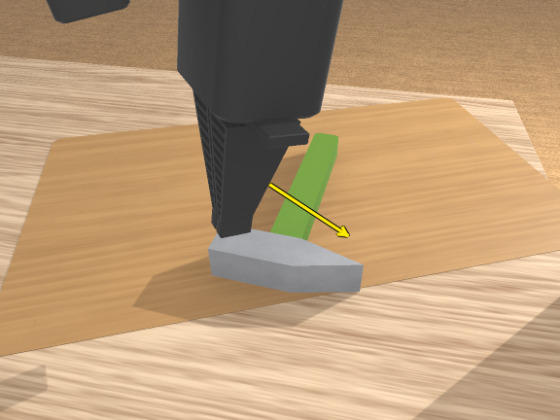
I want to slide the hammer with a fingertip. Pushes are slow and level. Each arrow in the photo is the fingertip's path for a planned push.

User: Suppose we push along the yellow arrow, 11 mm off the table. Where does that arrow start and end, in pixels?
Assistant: From [270, 184] to [347, 235]

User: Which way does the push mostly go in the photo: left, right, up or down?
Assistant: right

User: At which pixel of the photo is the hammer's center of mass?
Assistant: [276, 252]

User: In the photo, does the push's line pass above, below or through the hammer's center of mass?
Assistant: Above it

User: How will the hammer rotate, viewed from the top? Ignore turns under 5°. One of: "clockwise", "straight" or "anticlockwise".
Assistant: clockwise
